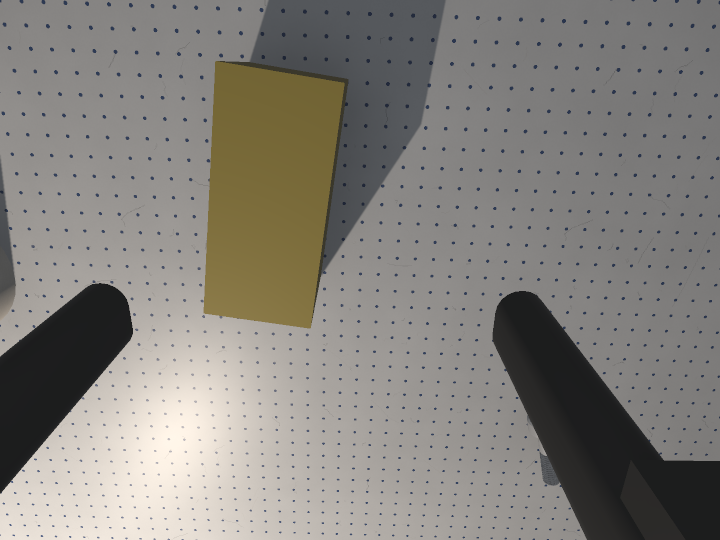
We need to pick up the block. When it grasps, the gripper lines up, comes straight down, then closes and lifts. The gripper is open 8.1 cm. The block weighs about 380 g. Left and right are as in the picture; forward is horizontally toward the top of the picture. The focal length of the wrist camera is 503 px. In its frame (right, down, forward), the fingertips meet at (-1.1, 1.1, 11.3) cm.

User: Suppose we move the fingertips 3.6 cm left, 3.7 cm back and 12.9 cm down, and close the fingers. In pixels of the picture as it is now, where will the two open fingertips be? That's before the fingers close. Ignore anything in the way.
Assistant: (184, 261) and (349, 264)

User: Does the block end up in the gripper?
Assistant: Yes

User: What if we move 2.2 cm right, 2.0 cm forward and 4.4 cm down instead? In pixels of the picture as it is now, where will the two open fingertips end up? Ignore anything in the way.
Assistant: (259, 185) and (537, 190)

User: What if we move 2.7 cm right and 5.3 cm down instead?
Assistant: (284, 239) and (535, 244)

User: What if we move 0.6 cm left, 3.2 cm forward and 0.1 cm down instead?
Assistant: (78, 173) and (475, 180)

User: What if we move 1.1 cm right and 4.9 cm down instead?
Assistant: (233, 243) and (489, 248)

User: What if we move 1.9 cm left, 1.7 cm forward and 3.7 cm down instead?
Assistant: (110, 199) and (398, 205)

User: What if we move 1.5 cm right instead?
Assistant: (199, 314) and (558, 321)

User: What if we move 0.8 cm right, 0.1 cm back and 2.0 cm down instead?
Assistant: (194, 285) and (503, 290)

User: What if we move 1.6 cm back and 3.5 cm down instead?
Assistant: (190, 309) and (459, 314)
